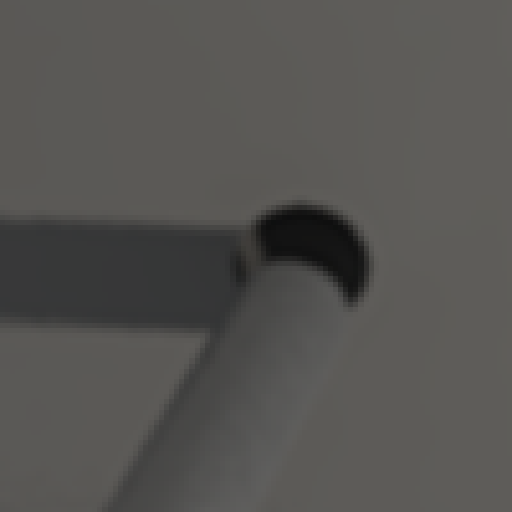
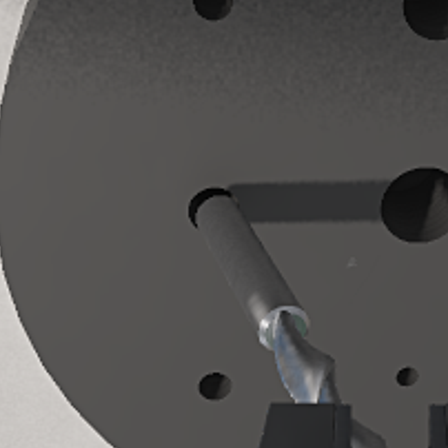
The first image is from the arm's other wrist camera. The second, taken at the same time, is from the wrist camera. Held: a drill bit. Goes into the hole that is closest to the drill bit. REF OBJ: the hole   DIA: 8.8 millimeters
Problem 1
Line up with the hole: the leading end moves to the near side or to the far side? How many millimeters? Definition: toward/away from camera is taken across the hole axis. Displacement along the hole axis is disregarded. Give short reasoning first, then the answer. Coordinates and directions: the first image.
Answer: The first image: leading end at (293, 312), hole at (301, 265)
The second image: leading end at (217, 214), hole at (214, 210)
Let g be the gap along the axis, d the offset away from the first image's camera, and s the offset to the right in the first image
s ≈ -0.1 mm
In the first image it looks 3.0 mm out along the axis: 0.43 g + 0.9 d = 3.0
In the second image it looks 0.7 mm out along the axis: 0.45 g - 0.87 d - 0.2 s = 0.7
Solving: g = 4.1 mm, d = 1.4 mm
Answer: near side, 1.4 mm
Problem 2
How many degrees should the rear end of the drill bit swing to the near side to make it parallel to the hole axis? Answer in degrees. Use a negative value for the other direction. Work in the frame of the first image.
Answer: 2
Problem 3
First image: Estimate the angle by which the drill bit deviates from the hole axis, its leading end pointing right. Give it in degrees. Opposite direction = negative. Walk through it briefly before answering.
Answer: Leading end at (293, 312)
20 mm back along its center line: (208, 459)
If it were straight, that would be at (271, 462)
The difference has a component of 62.9 px left
At about 17.2 px/mm, that's 62.9 / 17.2 = 3.7 mm
Its rear end leans asin(3.7 / 20) = 11° that way, so its leading end points right
Answer: 11
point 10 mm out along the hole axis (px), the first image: (291, 334)
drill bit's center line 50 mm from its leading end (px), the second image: (310, 373)
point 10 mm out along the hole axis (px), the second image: (218, 238)
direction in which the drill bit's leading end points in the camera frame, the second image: [-0.36, -0.47, 0.80]
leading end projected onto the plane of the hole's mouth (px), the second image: (215, 203)
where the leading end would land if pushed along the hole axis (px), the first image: (298, 284)
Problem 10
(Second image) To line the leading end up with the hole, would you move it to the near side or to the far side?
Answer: far side
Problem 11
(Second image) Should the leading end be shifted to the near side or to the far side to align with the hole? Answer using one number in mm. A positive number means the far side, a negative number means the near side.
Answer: 1.3
